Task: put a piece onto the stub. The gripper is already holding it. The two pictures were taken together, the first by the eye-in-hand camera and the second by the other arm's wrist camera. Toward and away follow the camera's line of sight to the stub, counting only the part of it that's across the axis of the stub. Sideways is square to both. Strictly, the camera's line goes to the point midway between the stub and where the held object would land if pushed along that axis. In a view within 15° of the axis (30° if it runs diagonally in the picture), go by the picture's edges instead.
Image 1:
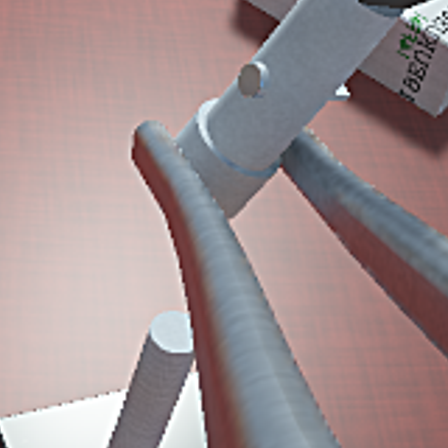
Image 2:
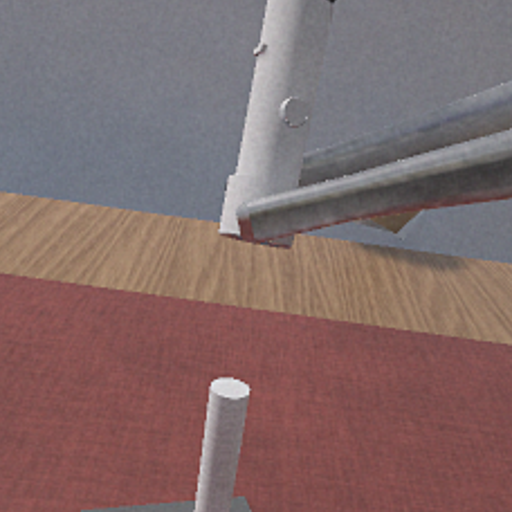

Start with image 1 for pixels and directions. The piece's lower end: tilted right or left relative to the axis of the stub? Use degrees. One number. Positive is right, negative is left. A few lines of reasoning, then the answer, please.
Lower end at (199, 183)
30 mm back along its center line: (333, 27)
If it were straight, that would be at (253, 0)
The difference has a component of 85.3 px right
At about 8.32 px/mm, that's 85.3 / 8.32 = 10.3 mm
Its top leans asin(10.3 / 30) = 20° that way, so its lower end points left
Answer: -20

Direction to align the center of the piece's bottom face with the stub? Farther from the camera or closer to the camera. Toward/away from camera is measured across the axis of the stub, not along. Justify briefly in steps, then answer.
Image 1: lower end at (199, 183), stub at (176, 331)
Image 2: lower end at (255, 241), stub at (230, 388)
Let g be the gap along the axis, d the offset away from image 1's camera, and s the offset to the right in image 1
s ≈ -3.7 mm
In image 1 it looks 19.3 mm out along the axis: 0.66 g + 0.75 d + 0.01 s = 19.3
In image 2 it looks 0.6 mm across the axis (right is positive): -0.95 d + 0.32 s = 0.6
Solving: g = 31.4 mm, d = -1.9 mm
Answer: farther

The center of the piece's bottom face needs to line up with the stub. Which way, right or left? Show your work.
Lower end at (199, 183), stub at (176, 331)
Gap along the axis ≈ 31.5 mm
Pushed straight on, it lands at (149, 333)
Its miss has a component of 24.5 px left
Scale that way ≈ 6.69 px/mm
Offset = 24.5 / 6.69 = 3.7 mm
Answer: right
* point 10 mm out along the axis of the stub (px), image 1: (192, 288)
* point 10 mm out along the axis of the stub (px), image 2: (236, 343)
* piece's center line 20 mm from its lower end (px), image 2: (278, 118)
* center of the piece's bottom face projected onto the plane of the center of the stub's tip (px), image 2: (231, 398)
